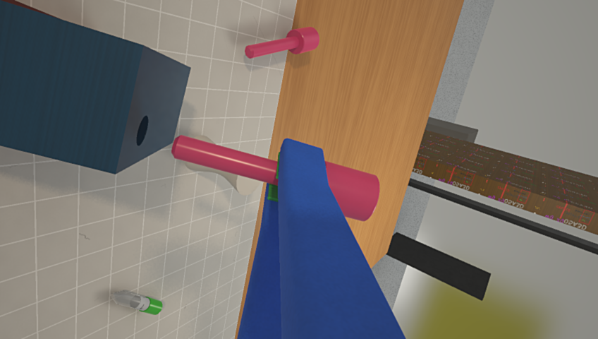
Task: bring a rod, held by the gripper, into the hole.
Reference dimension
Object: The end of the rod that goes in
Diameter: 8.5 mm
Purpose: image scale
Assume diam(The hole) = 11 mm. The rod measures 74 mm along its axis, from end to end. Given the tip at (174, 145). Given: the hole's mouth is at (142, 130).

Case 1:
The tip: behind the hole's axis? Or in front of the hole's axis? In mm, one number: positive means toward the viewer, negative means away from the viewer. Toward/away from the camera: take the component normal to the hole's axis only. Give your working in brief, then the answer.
Tip at (174, 145), hole at (142, 130)
Gap along the axis ≈ 11.8 mm
Pushed straight in, it lands at (138, 136)
Its miss has a component of 2.1 px toward the viewer
Scale that way ≈ 0.82 px/mm
Offset = 2.1 / 0.82 = 2.6 mm
=> 2.6
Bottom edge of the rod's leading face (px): (171, 153)
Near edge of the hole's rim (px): (138, 129)
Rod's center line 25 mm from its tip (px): (244, 164)
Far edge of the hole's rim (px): (146, 131)
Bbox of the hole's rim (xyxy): [136, 115, 148, 145]
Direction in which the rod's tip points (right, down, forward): [-0.95, -0.26, -0.17]
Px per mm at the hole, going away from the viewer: 0.8
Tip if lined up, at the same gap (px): (176, 140)
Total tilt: 0 degrees
